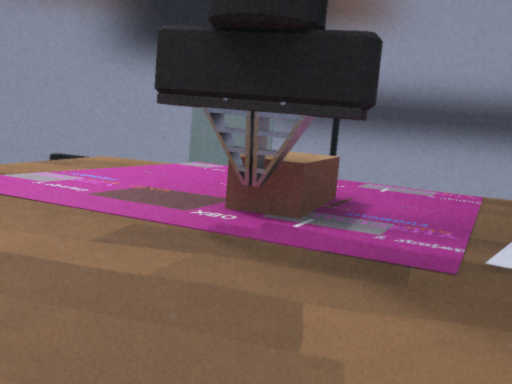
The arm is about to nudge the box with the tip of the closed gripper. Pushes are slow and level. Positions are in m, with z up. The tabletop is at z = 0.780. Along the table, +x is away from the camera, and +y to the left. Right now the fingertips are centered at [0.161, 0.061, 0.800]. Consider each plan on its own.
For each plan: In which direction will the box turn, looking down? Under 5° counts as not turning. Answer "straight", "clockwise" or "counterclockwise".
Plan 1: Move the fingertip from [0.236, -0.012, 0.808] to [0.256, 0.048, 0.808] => counterclockwise
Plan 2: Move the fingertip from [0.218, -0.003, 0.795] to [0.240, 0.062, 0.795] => clockwise
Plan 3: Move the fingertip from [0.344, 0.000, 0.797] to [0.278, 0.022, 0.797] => straight
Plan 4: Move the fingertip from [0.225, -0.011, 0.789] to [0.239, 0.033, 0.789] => straight
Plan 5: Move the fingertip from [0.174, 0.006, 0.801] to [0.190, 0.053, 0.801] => clockwise
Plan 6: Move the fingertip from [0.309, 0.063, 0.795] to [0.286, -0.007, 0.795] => clockwise
